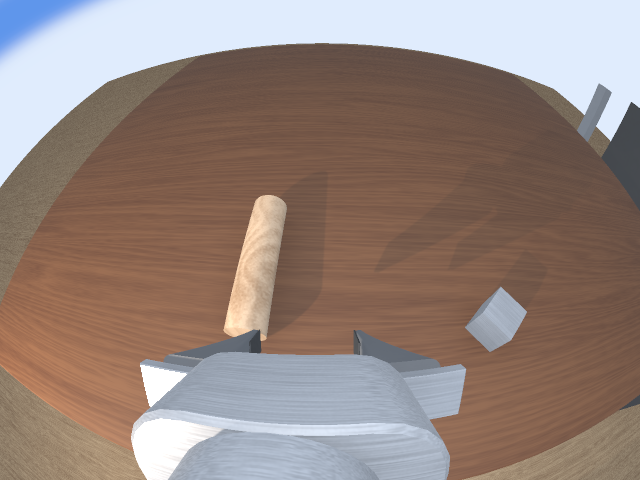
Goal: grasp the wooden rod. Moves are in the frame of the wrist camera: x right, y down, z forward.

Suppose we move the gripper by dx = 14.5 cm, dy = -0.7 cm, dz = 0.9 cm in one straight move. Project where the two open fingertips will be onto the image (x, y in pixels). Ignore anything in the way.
(472, 317) and (528, 308)

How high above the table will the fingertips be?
4.9 cm

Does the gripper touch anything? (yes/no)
no

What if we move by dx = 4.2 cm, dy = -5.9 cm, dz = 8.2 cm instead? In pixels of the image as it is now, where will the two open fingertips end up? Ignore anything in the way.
(326, 243) and (389, 242)

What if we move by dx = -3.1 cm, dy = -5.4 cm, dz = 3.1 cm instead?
(226, 250) and (305, 250)
